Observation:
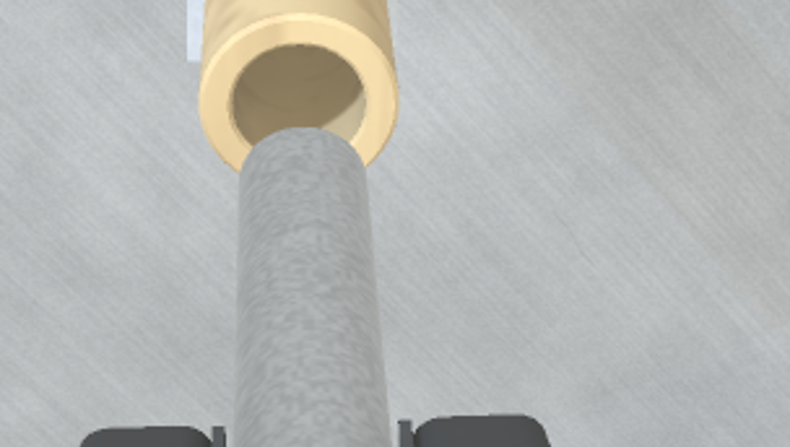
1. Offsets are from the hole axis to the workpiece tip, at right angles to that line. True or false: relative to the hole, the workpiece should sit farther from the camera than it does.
False
